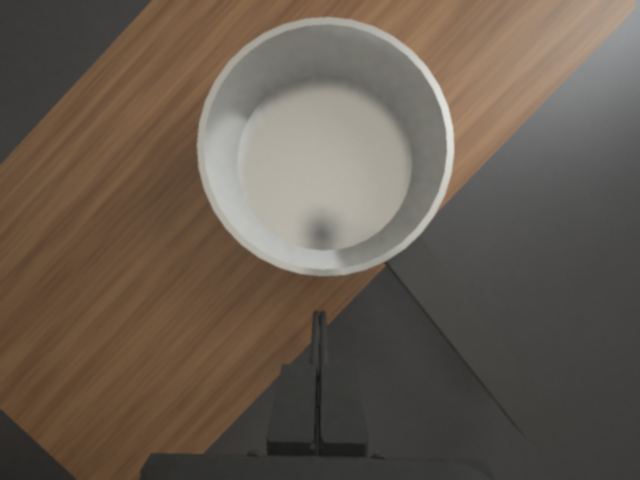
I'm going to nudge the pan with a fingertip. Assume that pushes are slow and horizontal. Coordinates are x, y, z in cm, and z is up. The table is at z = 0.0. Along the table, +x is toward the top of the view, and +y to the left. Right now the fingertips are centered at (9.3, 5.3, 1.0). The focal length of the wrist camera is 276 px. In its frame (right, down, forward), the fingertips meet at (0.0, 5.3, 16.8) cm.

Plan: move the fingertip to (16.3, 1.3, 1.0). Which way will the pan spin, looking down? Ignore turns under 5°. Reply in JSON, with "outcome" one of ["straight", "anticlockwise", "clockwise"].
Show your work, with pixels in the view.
The push goes from (319, 326) to (385, 211).
In the view, it goes mostly up.
The center of mass is at (338, 176).
The push's line passes right of the center of mass.
Pushing up, right of the center of mass, turns it counterclockwise.
Answer: {"outcome": "anticlockwise"}

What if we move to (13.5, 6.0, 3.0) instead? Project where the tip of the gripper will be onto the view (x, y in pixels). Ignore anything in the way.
(306, 262)
